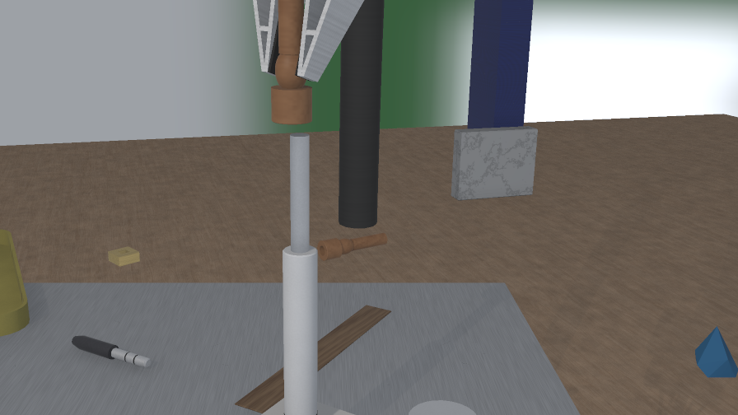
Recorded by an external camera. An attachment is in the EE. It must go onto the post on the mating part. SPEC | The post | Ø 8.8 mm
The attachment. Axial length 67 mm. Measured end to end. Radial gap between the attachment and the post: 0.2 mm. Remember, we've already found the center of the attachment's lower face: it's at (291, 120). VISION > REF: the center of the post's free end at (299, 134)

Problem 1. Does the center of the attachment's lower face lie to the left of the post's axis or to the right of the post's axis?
left
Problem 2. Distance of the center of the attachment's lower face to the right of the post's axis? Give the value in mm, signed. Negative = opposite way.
-3
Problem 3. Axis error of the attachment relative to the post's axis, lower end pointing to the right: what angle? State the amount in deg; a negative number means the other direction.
0
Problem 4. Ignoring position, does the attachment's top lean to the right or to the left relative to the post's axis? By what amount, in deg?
0 deg
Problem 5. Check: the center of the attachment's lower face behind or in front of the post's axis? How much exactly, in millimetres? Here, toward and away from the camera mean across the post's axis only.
Hard to tell from this view: somewhere between 8 mm in front and 3 mm behind. I'd look again from closer, or from another side.
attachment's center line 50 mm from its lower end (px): (291, 7)
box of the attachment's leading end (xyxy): [271, 117, 312, 124]
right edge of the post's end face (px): (309, 134)
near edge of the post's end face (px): (299, 136)
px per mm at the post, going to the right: 2.2
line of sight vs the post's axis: 79 deg
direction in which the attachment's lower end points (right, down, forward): [-0.02, 0.96, 0.29]
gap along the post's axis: 6 mm
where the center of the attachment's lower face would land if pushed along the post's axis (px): (291, 134)
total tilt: 0 deg
